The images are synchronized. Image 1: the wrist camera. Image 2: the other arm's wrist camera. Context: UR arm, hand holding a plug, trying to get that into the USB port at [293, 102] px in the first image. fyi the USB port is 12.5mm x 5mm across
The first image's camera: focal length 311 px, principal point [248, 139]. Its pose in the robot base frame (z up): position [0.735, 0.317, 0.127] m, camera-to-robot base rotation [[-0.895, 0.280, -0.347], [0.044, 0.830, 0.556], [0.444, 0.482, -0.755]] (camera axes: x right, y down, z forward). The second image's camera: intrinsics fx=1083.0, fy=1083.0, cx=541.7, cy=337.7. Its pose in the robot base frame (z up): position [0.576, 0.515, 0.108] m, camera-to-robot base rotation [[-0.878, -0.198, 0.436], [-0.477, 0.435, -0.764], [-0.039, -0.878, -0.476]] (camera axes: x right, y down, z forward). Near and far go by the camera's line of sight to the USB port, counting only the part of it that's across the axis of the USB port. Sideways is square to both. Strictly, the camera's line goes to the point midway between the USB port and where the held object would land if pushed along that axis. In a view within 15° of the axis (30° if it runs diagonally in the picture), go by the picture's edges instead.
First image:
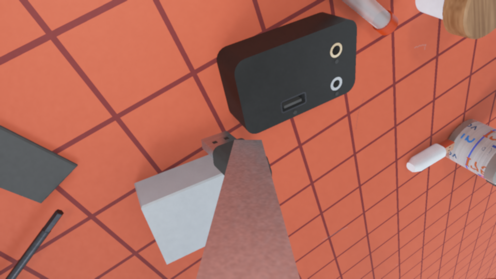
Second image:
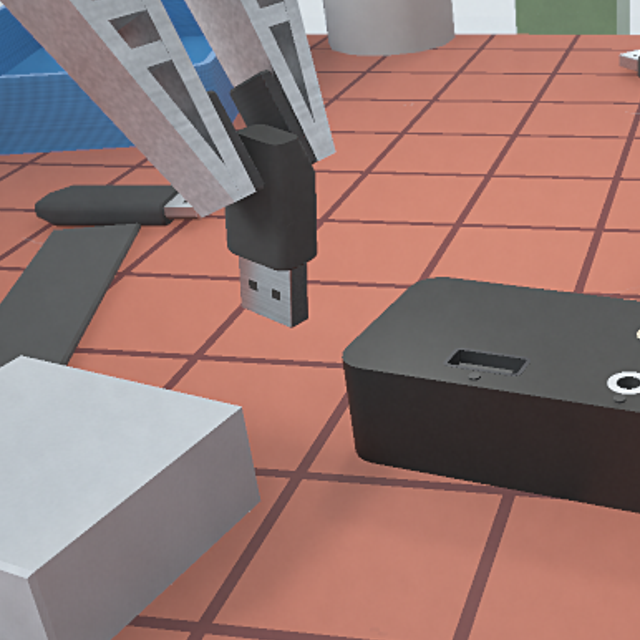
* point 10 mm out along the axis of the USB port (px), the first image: [306, 111]
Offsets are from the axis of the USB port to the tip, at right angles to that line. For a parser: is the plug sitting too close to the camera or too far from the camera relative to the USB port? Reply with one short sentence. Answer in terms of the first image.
It is too close to the camera.
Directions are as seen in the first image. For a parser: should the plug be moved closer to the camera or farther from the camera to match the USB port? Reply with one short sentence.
It should be moved farther from the camera.
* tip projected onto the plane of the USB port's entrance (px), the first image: [212, 136]
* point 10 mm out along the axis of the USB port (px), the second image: [483, 308]
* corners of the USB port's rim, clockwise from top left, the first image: [281, 102], [304, 92], [305, 102], [282, 112]
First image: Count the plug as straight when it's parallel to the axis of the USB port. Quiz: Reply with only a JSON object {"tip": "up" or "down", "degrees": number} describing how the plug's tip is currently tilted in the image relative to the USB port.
{"tip": "down", "degrees": 7}
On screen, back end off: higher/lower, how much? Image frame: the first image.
Higher, 7°
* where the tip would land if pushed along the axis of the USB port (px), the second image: [277, 327]
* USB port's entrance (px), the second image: [487, 361]
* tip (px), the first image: [214, 139]
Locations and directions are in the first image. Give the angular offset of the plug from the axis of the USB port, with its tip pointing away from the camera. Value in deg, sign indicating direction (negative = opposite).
-3
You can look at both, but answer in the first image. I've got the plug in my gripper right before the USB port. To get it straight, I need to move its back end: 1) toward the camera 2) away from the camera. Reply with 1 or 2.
1
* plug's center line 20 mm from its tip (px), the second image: [270, 210]
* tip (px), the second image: [274, 313]
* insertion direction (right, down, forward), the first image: [-0.44, -0.48, 0.76]
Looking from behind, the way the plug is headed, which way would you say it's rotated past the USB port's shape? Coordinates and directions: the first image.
Clockwise.
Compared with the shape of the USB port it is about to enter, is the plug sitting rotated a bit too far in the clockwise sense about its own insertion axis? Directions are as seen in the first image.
Yes
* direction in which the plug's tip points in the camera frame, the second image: [-0.09, 0.86, 0.50]
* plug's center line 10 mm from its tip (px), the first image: [226, 149]
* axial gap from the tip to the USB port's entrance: 2.7 mm
